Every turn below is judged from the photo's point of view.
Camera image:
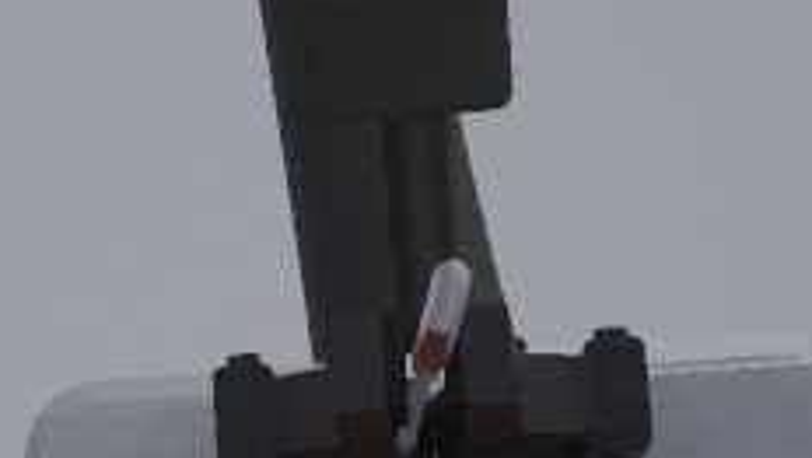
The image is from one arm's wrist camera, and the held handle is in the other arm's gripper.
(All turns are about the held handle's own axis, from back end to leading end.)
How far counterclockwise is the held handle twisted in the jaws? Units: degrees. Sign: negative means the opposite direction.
-19

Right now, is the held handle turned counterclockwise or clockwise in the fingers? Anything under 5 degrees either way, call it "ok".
Clockwise

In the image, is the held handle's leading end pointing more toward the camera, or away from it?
Toward
